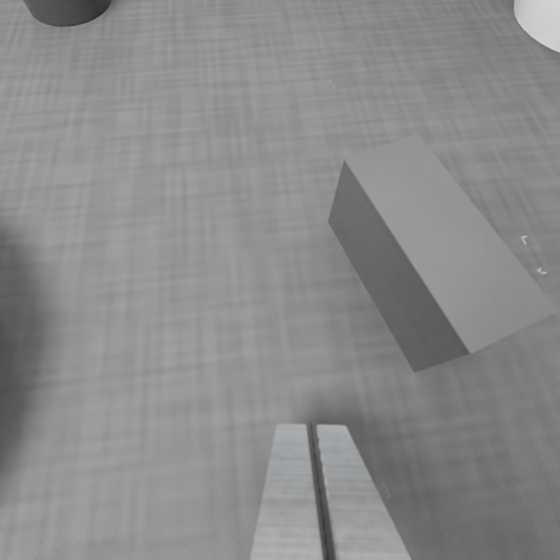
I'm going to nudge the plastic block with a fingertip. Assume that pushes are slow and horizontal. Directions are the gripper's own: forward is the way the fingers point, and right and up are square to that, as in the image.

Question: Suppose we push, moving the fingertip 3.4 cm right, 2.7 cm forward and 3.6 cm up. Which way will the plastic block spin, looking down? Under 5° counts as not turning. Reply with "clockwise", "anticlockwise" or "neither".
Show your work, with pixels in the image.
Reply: The push goes from (309, 439) to (413, 287).
In the image, it goes mostly up.
The center of mass is at (416, 255). Projected to the push's height, it's at (409, 264).
The push's line passes right of the center of mass.
Pushing up, right of the center of mass, turns it counterclockwise.
Answer: anticlockwise
